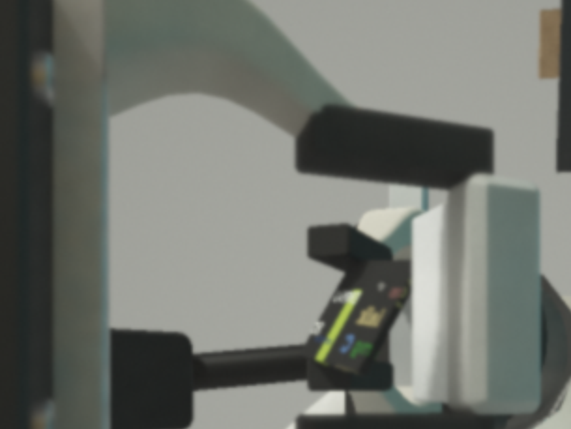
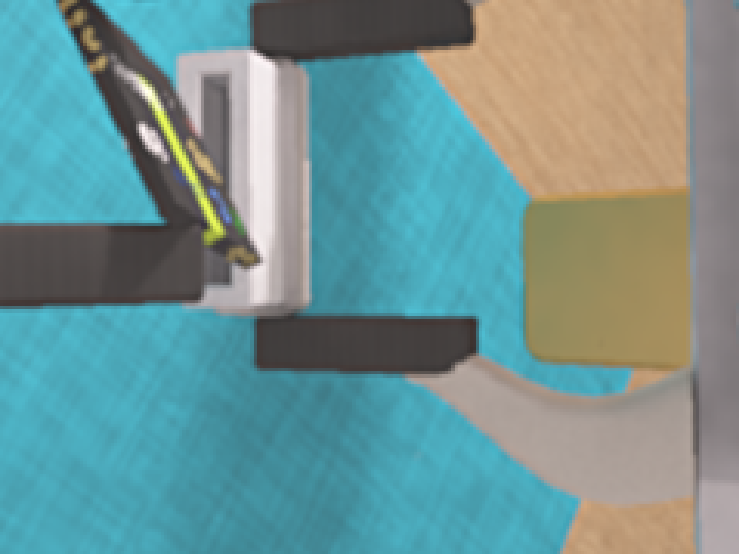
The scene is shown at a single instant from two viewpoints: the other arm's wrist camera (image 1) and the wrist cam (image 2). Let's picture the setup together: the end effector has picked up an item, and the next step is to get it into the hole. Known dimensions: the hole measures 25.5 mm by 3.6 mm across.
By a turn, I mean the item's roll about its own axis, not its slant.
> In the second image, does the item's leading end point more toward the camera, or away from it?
Away
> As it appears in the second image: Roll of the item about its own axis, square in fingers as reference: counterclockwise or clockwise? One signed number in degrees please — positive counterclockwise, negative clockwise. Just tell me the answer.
28
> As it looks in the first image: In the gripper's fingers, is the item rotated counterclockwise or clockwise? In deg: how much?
Clockwise, 28 deg
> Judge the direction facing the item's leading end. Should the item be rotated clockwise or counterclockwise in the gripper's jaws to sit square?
Counterclockwise
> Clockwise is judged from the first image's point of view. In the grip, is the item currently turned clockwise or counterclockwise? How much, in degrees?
Clockwise, 28 deg
